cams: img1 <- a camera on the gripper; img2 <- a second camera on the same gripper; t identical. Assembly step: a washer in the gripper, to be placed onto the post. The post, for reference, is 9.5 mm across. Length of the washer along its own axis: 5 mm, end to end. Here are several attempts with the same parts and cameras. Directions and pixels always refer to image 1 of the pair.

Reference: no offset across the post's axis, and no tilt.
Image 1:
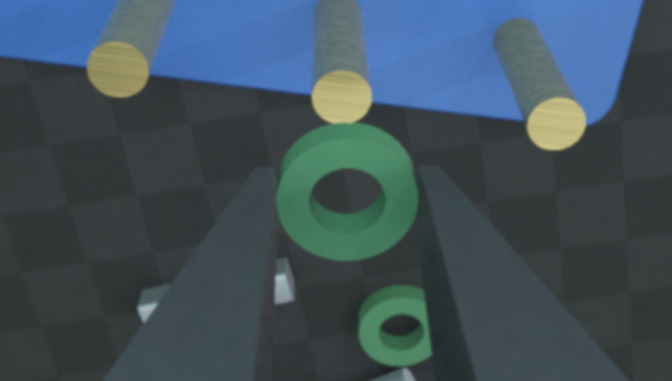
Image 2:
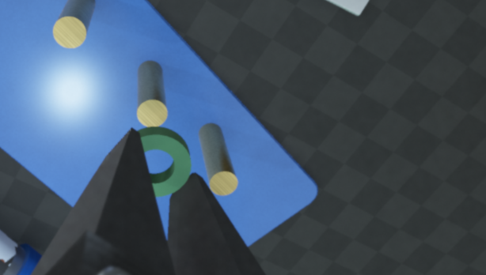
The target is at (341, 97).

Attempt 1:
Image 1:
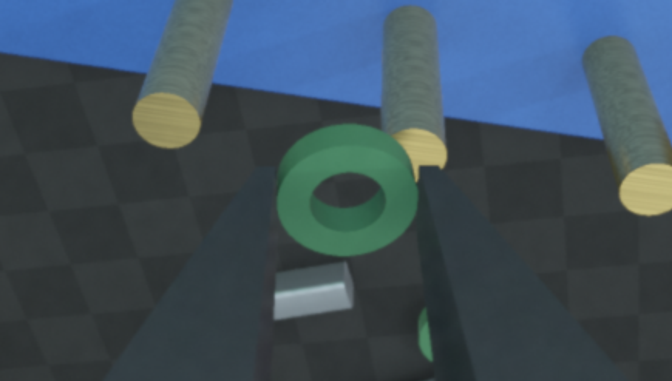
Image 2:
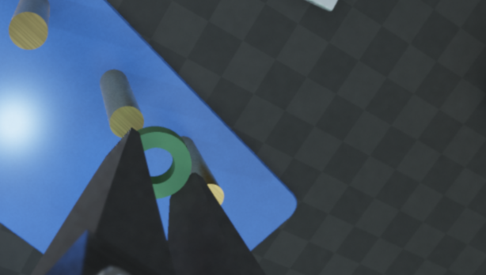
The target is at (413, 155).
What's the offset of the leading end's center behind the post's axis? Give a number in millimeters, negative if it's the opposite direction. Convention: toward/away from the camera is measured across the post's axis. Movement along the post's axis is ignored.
-2.1

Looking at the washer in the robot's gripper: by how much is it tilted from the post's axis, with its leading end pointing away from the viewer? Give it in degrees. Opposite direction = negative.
0

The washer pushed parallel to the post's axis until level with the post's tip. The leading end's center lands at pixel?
(347, 142)

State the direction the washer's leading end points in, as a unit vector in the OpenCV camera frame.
[-0.07, -0.55, 0.83]

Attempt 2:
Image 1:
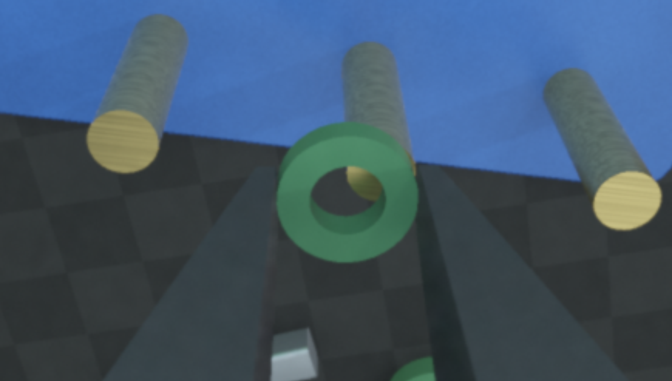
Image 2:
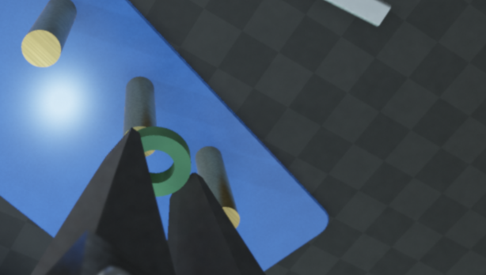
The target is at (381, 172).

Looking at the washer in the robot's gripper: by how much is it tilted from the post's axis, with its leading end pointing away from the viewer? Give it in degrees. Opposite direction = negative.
3

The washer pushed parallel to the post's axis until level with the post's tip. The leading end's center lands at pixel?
(345, 173)

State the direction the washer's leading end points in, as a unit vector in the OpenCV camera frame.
[-0.06, -0.38, 0.92]

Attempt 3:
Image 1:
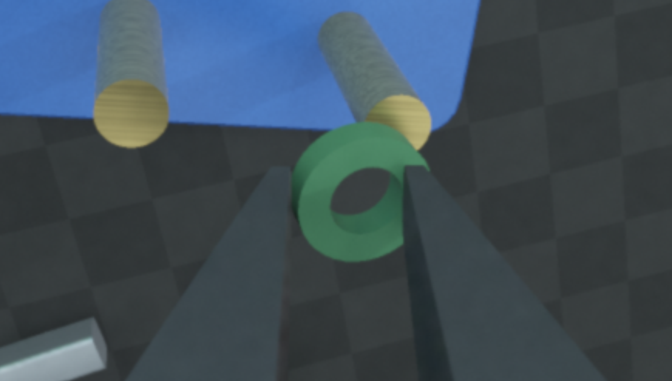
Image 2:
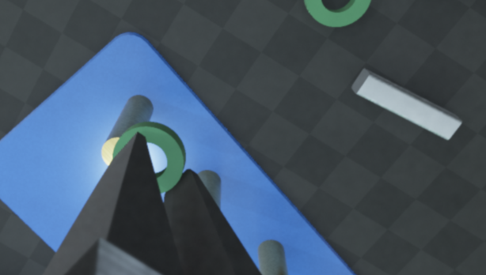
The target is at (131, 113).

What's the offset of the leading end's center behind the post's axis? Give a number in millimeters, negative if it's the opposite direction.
16.9

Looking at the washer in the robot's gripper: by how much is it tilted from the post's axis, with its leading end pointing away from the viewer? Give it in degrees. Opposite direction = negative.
-3

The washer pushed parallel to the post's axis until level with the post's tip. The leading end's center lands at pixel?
(351, 175)

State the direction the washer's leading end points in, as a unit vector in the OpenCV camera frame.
[-0.31, -0.40, 0.86]
